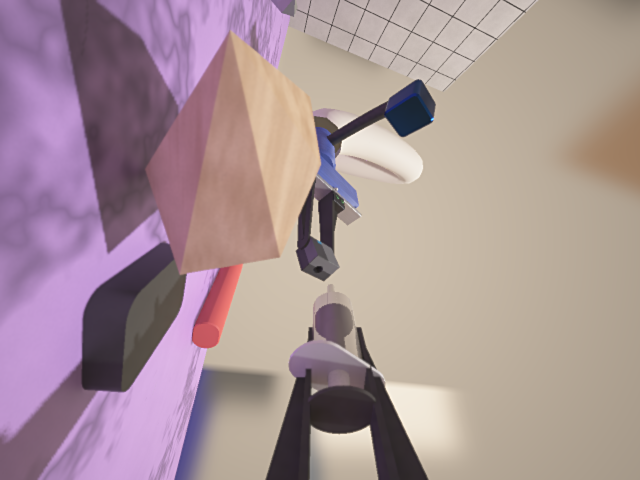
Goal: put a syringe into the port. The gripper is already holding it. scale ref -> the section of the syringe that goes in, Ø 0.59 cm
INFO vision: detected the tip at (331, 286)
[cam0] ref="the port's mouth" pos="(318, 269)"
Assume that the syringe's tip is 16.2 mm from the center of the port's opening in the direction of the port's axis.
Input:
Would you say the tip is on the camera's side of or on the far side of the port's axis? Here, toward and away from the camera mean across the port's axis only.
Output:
far side
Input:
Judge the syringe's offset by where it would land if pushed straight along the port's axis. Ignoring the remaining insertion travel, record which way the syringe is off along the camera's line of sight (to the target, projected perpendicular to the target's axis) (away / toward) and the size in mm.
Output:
Away, 3.1 mm
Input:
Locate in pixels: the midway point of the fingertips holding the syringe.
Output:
(334, 331)
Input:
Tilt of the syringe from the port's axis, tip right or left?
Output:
right
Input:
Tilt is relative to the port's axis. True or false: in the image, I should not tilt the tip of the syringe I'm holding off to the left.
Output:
False
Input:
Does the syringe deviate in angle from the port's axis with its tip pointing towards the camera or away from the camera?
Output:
away
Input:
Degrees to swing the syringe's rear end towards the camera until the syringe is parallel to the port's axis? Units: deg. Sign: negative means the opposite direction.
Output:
-18
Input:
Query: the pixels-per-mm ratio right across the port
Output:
1.4
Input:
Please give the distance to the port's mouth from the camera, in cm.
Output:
17.9 cm
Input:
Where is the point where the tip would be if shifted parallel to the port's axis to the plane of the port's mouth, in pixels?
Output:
(324, 270)
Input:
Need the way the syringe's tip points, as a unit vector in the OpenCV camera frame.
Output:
[-0.01, -0.42, 0.91]
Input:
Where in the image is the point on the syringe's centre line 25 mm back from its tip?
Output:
(333, 311)
